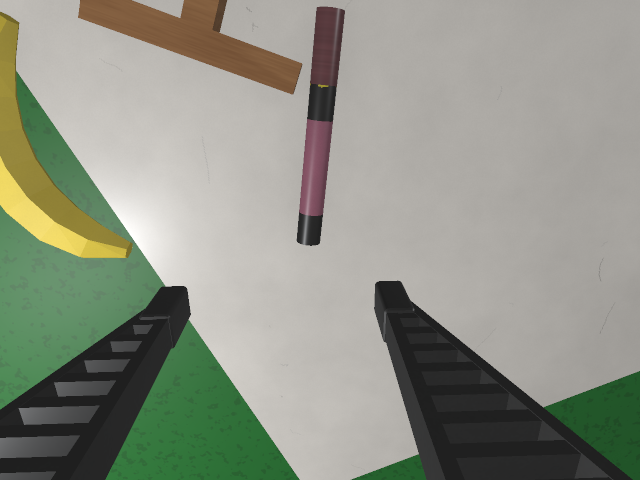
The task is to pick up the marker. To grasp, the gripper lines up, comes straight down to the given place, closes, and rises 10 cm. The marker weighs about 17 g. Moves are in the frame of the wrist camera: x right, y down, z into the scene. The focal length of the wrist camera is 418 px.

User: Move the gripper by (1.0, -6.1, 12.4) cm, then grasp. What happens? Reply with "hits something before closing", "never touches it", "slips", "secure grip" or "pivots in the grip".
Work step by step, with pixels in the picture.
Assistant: Open fingertips: (266, 174) and (363, 172)
Their height above the table: 1.4 cm
Way in: clear.
The fingers overlap it by 0.2 cm from their tips.
They meet a corner or a slope.
That's too steep for friction to hold.
Answer: slips
